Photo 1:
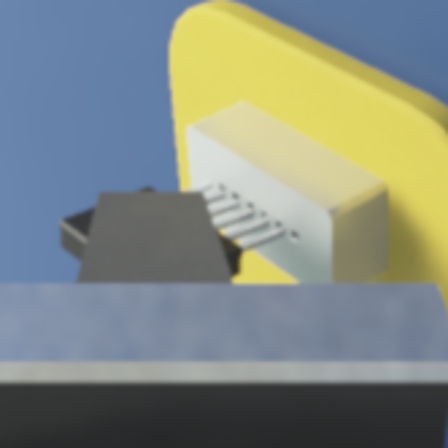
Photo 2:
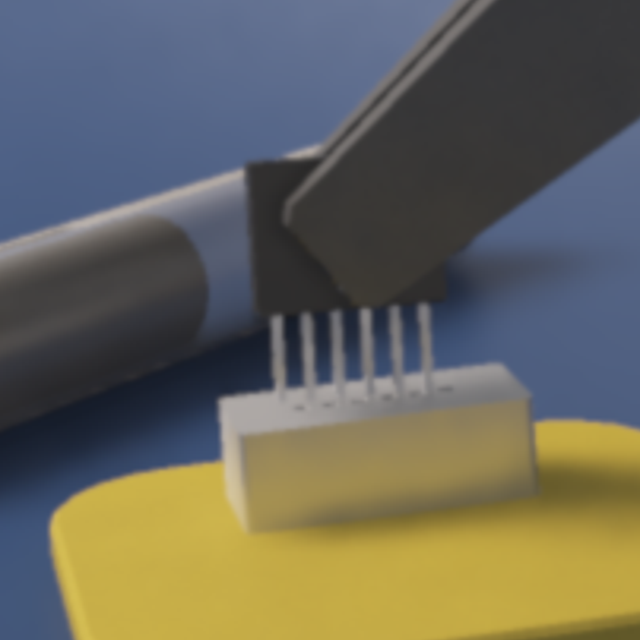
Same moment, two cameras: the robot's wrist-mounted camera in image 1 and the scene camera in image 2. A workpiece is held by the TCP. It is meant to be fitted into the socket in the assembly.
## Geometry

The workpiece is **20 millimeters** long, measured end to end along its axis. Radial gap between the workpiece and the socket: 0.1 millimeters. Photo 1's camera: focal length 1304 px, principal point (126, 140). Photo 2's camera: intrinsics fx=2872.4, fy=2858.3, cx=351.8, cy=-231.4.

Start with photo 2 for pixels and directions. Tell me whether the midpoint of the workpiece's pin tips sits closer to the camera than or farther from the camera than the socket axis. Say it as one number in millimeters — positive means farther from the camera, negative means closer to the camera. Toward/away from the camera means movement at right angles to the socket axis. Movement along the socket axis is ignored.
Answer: -0.3
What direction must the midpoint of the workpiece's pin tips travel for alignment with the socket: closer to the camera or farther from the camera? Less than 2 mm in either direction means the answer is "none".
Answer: none
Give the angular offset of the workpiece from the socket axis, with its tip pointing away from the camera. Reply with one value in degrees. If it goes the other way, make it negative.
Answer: -7
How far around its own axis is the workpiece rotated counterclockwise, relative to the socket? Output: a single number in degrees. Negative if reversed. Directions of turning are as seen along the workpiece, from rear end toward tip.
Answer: 0
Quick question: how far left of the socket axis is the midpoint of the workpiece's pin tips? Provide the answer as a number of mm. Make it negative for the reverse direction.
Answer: 1.5
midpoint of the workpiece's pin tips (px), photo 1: (245, 207)
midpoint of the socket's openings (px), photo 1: (256, 211)
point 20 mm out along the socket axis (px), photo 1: (113, 285)
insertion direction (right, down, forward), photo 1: [0.81, -0.37, 0.45]
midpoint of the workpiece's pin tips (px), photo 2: (355, 395)
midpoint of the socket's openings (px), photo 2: (373, 398)
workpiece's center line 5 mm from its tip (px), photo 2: (351, 336)
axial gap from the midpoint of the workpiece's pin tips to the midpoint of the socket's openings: 0.4 mm
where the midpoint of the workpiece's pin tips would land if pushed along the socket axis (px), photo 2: (355, 400)
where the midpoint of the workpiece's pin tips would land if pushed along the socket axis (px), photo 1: (248, 205)
